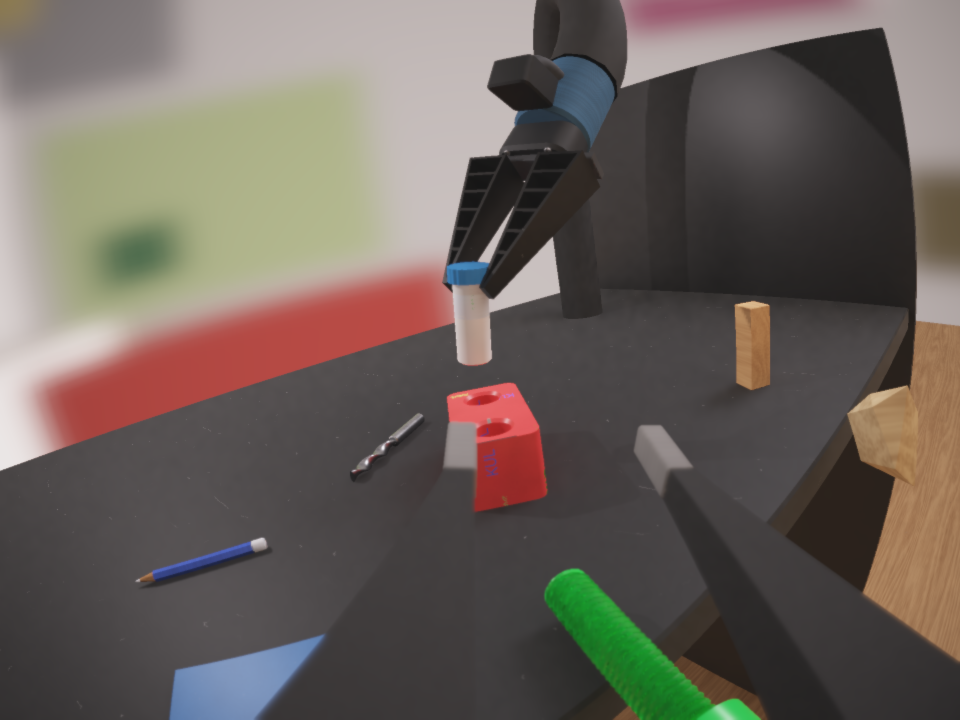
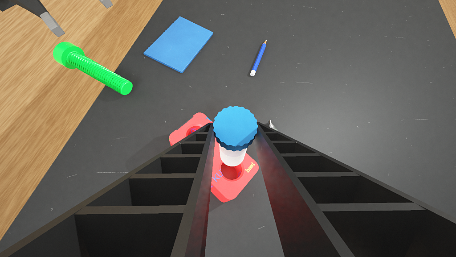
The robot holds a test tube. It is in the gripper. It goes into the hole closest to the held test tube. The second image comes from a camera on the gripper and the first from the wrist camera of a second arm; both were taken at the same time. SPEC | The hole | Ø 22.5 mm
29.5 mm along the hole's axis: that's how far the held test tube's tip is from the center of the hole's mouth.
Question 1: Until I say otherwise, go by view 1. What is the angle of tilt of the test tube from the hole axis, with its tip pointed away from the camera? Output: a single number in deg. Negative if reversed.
6
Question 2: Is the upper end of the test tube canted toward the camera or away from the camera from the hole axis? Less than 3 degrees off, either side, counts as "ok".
toward
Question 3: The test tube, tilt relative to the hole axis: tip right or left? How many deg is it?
left, 6 degrees
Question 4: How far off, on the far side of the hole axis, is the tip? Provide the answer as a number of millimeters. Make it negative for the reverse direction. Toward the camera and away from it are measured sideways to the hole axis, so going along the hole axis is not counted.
-7.7
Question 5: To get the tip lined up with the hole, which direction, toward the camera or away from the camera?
away
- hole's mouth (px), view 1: (482, 398)
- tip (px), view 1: (474, 359)
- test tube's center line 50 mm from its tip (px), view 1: (470, 284)
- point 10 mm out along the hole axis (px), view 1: (479, 384)
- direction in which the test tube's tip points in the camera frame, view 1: [0.05, 0.93, 0.36]
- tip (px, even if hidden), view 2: (232, 154)
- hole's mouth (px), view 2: (231, 168)
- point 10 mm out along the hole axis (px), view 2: (233, 166)
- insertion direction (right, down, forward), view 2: [-0.17, 0.41, 0.90]
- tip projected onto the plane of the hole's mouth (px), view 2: (227, 162)
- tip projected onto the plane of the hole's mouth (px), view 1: (482, 402)
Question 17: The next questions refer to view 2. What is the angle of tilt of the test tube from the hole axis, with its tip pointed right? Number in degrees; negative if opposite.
9
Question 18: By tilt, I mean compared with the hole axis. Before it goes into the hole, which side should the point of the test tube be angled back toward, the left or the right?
It should be angled back toward the left.
